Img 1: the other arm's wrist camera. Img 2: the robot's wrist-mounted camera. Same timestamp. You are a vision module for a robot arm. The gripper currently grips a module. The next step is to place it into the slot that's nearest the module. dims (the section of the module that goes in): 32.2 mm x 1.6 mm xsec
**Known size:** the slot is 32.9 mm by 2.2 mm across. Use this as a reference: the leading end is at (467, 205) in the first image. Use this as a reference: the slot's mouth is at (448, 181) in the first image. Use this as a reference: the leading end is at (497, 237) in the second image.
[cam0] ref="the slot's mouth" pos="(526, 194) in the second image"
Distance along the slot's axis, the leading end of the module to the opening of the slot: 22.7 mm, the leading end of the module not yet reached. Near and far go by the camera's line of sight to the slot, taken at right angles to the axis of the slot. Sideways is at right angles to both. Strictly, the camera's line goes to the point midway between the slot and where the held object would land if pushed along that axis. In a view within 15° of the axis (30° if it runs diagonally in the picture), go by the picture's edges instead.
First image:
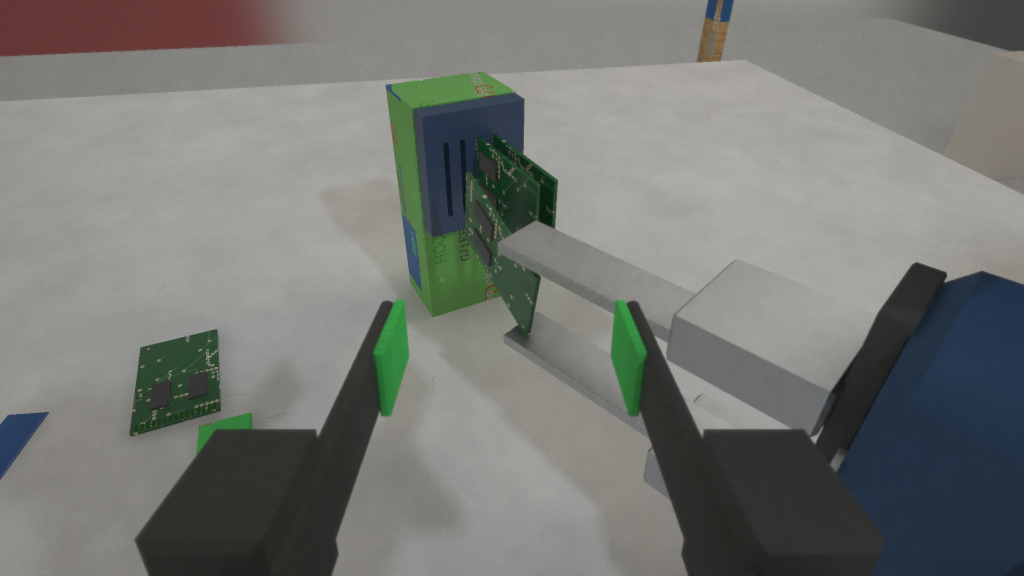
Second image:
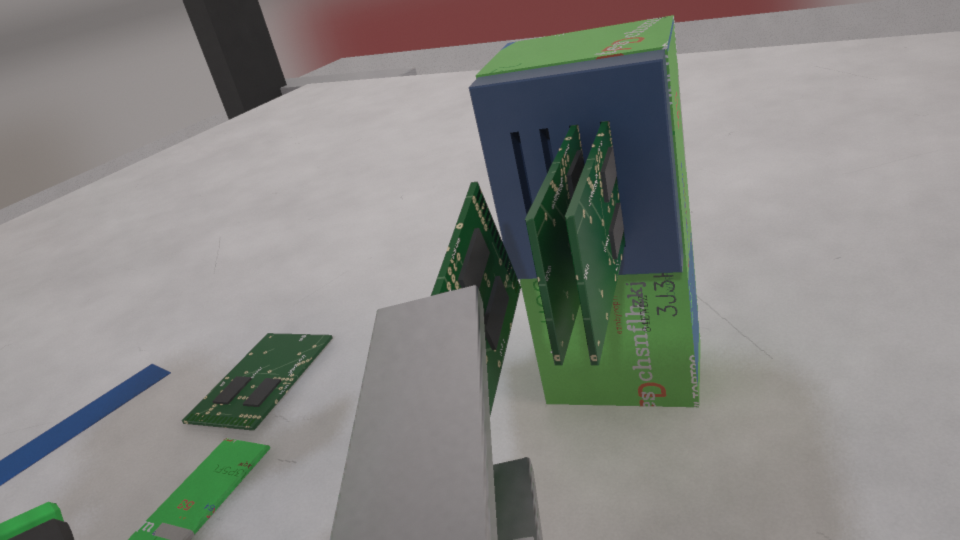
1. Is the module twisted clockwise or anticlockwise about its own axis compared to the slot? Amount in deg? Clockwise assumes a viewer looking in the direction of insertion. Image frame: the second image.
anticlockwise, 3°

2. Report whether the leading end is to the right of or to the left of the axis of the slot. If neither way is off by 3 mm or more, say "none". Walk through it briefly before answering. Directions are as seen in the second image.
Leading end at (497, 237), slot at (526, 194)
Gap along the axis ≈ 22.7 mm
Pushed straight in, it lands at (520, 194)
Its miss has a component of 5.4 px to the left
Scale that way ≈ 4.0 px/mm
Offset = 5.4 / 4.0 = 1.4 mm
Final answer: none

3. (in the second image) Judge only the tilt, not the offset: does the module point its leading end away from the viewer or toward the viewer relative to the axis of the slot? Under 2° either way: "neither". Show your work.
If it were straight, the module would be seen about 32° from end-on
It's seen about 45° from end-on
Its back end leans 45 - 32 = 13° away from the viewer, so its leading end points toward the viewer
Final answer: toward

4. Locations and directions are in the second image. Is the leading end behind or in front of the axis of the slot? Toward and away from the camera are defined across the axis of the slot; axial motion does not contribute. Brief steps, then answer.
The second image: leading end at (497, 237), slot at (526, 194)
The first image: leading end at (467, 205), slot at (448, 181)
Let g be the gap along the axis, d the offset away from the second image's camera, and s the offset to the right in the second image
s ≈ -1.3 mm
In the second image it looks 11.4 mm out along the axis: 0.47 g + 0.88 d + 0.01 s = 11.4
In the first image it looks -1.3 mm across the axis (right is positive): -0.95 d + 0.3 s = -1.3
Solving: g = 22.5 mm, d = 1.0 mm
Final answer: behind

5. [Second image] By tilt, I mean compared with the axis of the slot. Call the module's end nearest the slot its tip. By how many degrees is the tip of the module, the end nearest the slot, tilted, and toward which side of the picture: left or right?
8° to the left

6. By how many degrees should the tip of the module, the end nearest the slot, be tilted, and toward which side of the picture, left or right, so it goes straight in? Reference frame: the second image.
8° to the right
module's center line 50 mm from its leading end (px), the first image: (527, 300)
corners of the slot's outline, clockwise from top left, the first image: (443, 143), (448, 142), (453, 215), (448, 216)
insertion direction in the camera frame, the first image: [-0.46, -0.53, 0.71]
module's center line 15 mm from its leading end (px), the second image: (483, 285)
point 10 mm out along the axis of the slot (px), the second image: (517, 212)
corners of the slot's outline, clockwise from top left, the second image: (509, 132), (518, 131), (542, 251), (533, 252)
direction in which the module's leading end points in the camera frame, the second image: [0.22, -0.70, 0.68]
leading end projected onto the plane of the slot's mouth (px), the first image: (444, 181)

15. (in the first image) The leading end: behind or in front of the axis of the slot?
in front

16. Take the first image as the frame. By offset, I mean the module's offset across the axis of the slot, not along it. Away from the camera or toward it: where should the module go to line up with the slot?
Away from it
